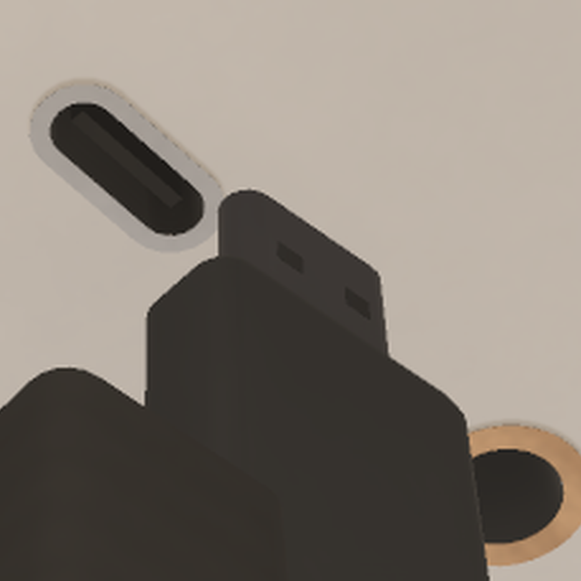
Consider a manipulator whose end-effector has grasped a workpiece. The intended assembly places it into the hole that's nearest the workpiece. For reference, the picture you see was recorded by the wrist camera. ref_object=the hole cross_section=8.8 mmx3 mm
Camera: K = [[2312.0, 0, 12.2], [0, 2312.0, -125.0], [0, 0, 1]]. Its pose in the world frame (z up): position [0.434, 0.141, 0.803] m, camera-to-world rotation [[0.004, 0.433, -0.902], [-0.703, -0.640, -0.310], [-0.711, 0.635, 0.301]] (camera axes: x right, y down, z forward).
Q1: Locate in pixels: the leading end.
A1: (299, 244)
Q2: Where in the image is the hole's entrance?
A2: (127, 169)
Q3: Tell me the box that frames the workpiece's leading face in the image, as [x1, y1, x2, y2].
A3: [218, 185, 379, 301]
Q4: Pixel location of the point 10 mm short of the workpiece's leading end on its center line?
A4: (311, 416)
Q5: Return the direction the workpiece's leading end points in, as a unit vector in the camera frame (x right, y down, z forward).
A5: [0.06, -0.52, 0.85]
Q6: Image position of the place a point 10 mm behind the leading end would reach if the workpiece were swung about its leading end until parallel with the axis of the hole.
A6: (329, 395)
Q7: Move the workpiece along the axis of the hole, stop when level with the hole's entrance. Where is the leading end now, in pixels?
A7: (279, 142)
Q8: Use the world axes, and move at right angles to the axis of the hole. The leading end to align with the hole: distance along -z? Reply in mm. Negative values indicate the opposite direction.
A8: -5.8
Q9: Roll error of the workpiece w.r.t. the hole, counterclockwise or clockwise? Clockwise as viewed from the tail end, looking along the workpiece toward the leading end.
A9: counterclockwise
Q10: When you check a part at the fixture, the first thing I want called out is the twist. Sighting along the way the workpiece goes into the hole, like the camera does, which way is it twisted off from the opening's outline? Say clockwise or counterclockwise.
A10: counterclockwise
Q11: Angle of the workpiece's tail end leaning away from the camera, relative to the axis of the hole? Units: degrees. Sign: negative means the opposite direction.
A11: 5
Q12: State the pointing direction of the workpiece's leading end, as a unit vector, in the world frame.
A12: [-0.99, 0.03, -0.12]
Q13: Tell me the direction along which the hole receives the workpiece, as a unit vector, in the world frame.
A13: [-1.00, 0.00, 0.00]
